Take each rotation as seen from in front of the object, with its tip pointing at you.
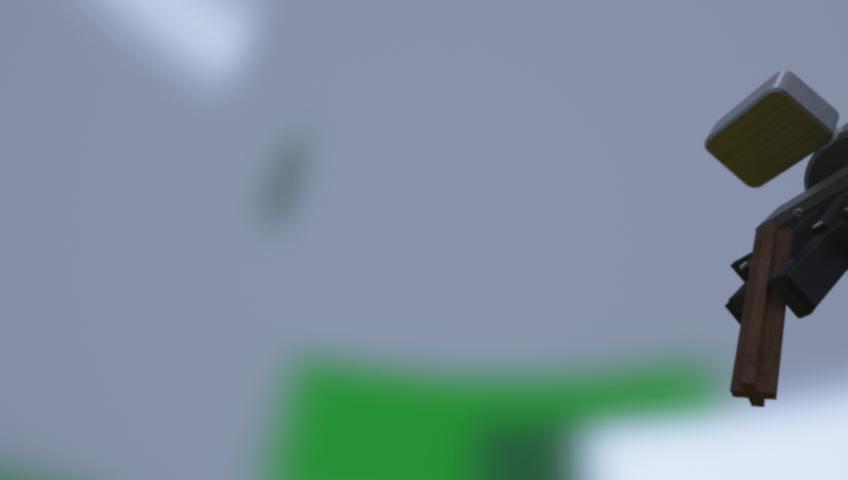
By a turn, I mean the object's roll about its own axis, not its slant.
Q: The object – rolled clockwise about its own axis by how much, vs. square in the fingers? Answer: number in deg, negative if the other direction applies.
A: 30.8
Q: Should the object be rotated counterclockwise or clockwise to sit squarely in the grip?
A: counterclockwise
